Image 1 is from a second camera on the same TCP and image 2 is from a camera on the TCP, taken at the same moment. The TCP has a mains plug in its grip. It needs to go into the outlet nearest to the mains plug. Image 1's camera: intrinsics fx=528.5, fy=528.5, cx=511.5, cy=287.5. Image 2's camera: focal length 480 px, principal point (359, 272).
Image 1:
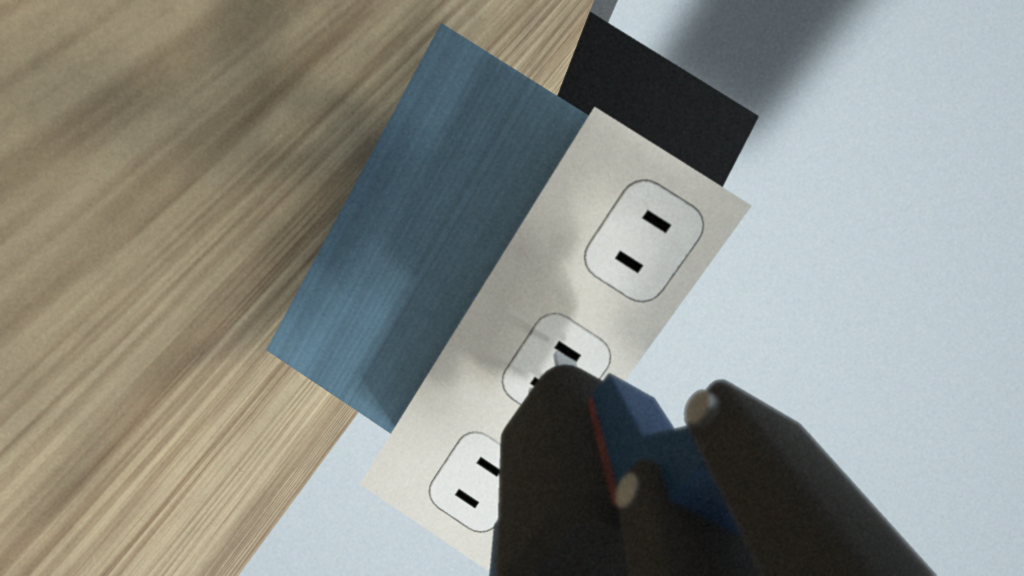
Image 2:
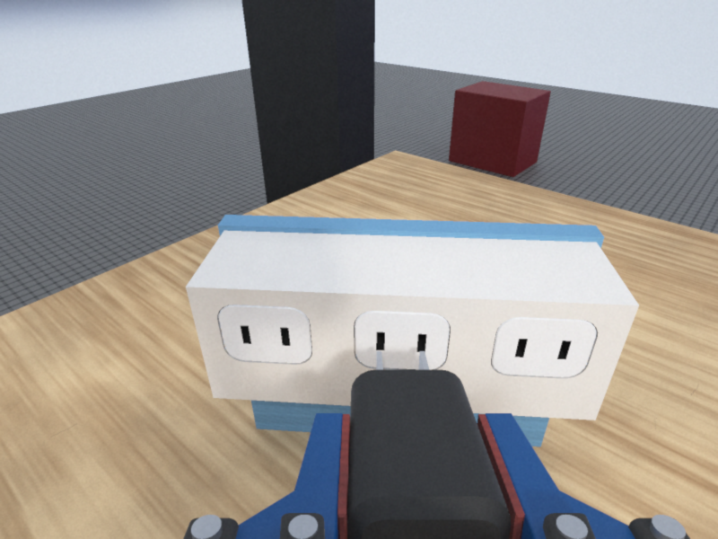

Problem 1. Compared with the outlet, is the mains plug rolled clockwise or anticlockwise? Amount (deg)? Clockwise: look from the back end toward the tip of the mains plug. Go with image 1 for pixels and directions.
0.0°
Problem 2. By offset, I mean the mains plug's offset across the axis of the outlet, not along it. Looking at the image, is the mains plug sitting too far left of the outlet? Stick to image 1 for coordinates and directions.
Yes
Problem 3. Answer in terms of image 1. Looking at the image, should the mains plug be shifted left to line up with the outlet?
No
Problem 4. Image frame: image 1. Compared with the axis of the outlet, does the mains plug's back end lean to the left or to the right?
Right
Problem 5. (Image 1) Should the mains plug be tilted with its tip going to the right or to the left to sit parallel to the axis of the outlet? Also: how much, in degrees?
Right, 10.4°
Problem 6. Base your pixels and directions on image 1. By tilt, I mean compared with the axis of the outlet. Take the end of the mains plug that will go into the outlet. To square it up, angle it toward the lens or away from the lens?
Away from the lens
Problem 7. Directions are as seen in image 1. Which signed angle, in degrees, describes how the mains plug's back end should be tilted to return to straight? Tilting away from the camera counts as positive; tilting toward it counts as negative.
-9.2°
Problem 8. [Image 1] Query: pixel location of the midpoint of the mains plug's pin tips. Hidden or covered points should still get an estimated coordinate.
(551, 375)
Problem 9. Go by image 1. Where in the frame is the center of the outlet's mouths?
(555, 369)
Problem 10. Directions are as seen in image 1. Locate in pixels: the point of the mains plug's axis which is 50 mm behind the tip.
(571, 513)
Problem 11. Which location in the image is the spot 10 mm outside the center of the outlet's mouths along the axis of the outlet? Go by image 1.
(552, 381)
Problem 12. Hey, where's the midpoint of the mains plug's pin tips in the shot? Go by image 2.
(400, 359)
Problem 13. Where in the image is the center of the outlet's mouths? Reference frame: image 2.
(401, 342)
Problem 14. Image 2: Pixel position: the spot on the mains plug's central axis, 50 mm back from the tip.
(420, 487)
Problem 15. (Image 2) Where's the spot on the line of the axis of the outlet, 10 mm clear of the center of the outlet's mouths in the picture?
(400, 365)
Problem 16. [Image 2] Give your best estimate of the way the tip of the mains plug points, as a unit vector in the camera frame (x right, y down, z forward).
[0.00, -0.34, 0.94]
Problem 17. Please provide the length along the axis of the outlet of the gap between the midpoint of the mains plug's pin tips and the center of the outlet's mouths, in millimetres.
7.1 mm
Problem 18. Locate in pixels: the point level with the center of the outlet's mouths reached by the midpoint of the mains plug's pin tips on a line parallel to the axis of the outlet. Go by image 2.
(400, 344)
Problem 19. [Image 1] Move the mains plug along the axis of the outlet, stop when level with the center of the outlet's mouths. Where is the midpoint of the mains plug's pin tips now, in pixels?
(553, 367)
